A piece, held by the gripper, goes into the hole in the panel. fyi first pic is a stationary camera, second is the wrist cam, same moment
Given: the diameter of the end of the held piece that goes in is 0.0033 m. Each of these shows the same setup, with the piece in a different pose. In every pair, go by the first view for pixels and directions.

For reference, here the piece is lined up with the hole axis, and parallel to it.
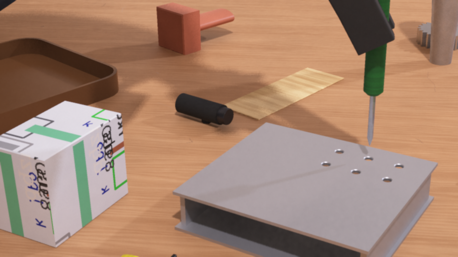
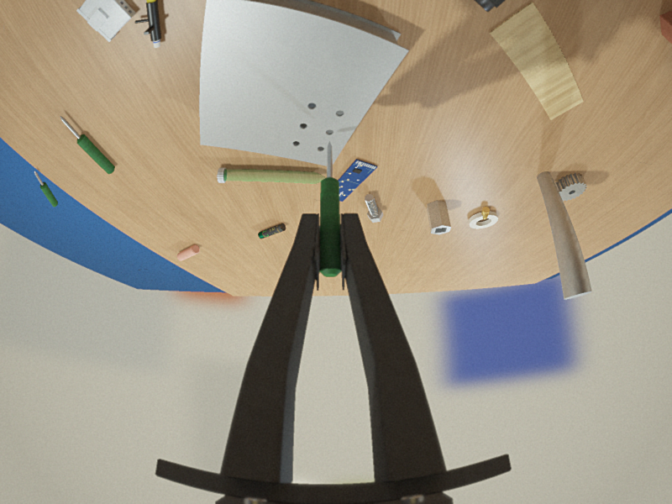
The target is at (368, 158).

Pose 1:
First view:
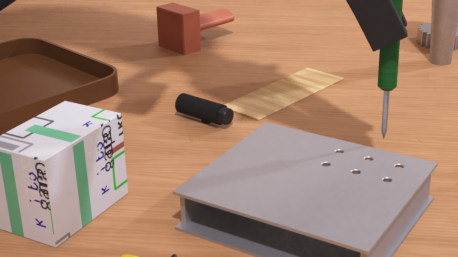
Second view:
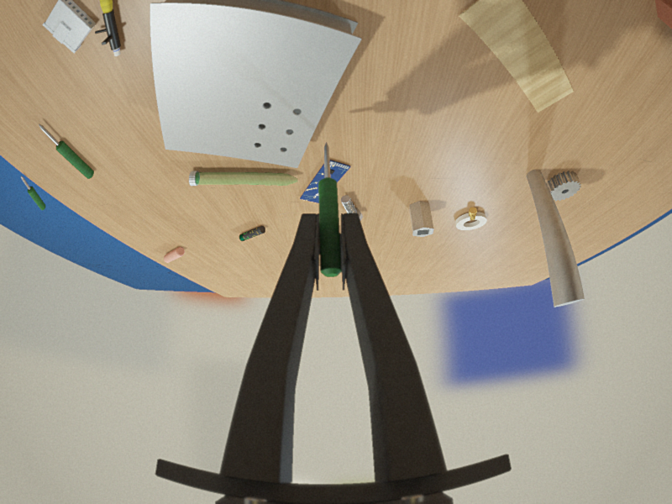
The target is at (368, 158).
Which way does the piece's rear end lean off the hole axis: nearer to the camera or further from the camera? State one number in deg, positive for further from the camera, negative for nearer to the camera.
2
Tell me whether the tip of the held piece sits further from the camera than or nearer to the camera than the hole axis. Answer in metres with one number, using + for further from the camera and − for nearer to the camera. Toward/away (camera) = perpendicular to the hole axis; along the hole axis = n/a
0.0228
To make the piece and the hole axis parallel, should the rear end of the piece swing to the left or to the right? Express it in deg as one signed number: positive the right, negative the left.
1
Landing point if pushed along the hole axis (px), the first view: (383, 142)

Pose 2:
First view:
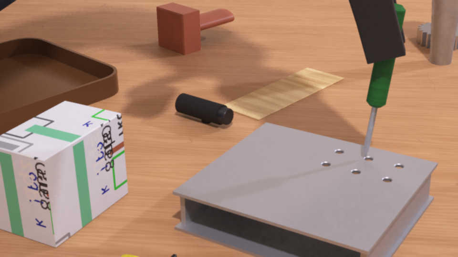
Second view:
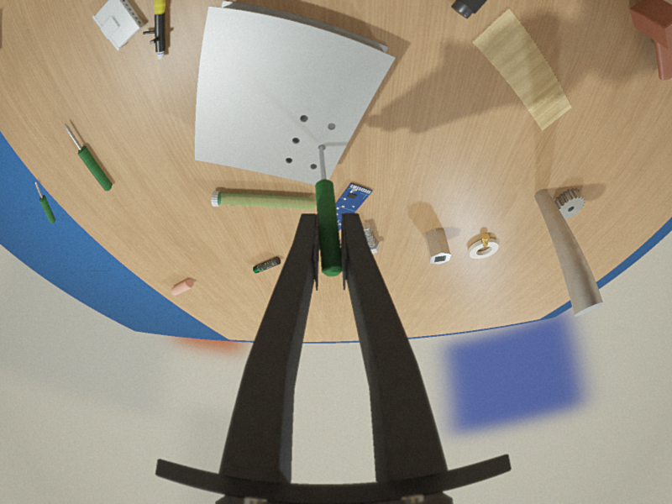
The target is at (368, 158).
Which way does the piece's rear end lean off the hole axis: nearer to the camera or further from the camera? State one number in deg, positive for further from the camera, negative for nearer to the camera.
5
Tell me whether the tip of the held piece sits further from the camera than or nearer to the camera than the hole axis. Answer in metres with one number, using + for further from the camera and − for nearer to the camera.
-0.0007
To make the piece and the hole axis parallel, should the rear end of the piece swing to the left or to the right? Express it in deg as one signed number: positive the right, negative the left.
-7
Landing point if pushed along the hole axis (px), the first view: (364, 158)

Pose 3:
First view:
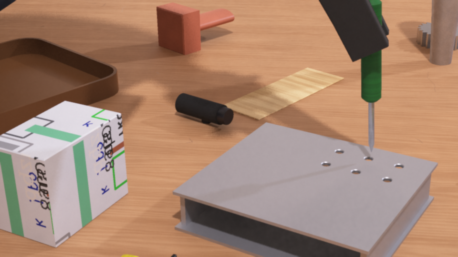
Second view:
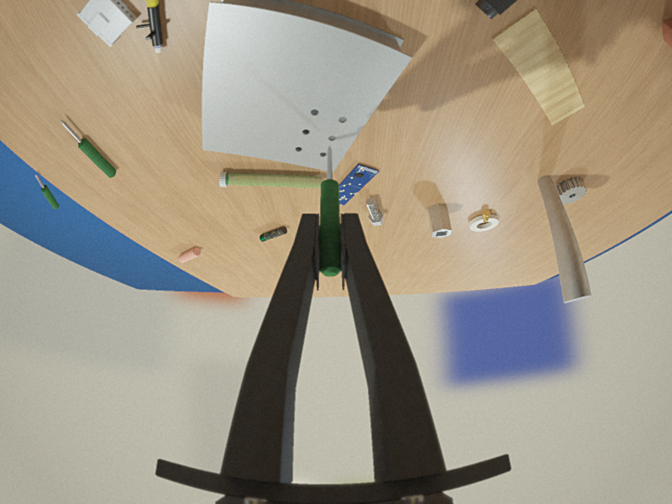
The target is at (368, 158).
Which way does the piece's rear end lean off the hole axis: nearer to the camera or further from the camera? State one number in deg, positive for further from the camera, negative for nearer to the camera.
0
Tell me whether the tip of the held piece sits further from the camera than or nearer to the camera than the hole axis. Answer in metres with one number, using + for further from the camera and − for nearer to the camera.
-0.0017
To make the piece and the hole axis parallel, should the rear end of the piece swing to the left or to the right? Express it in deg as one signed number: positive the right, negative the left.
4
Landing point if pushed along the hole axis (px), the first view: (370, 160)

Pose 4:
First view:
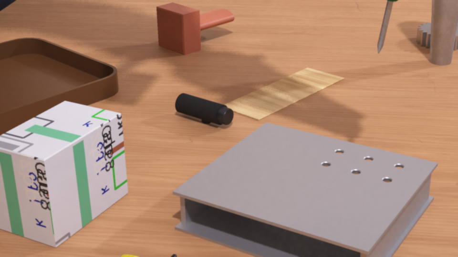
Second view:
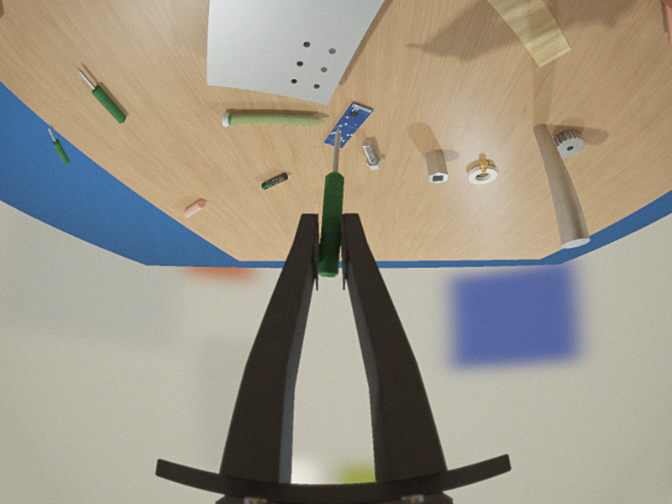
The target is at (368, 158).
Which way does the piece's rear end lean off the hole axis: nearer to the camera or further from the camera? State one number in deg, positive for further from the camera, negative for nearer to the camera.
-3
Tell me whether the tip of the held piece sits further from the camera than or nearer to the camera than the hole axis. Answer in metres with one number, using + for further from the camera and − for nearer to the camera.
0.0108
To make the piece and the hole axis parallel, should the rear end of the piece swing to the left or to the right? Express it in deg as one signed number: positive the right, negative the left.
-8
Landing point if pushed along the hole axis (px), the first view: (371, 150)

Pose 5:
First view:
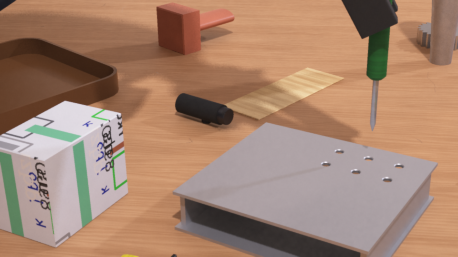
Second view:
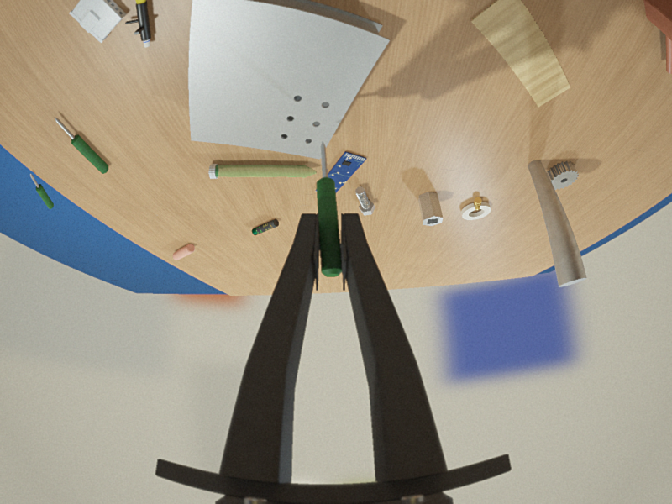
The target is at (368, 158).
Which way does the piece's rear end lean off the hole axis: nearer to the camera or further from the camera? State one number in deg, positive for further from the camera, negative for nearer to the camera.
2
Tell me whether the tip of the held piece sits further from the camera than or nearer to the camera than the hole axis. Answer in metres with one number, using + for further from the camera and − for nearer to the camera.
0.0040
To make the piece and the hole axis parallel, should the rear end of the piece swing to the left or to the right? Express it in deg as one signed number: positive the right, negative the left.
0
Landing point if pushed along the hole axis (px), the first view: (370, 155)
